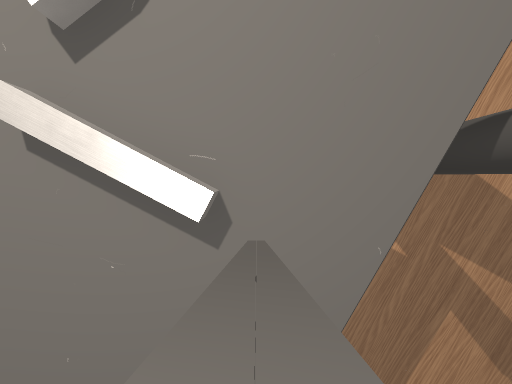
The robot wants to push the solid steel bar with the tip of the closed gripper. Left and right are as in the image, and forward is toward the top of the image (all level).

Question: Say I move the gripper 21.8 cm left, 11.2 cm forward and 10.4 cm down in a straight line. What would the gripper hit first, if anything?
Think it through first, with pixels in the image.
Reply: Path of the gripper's tip: (256, 245) to (11, 89)
Height above the table: 9.1 cm to -1.3 cm
After 16.5 cm, a finger hits the solid steel bar at (80, 133).
Answer: The solid steel bar
